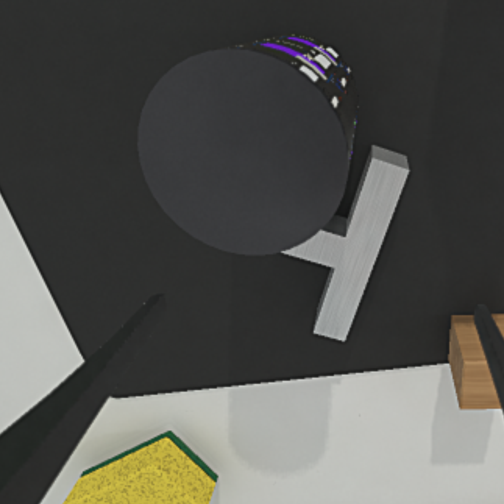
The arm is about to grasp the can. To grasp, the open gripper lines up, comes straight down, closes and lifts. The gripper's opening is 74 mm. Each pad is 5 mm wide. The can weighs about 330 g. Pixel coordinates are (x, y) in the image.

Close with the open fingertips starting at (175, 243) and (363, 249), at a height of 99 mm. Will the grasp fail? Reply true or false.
true
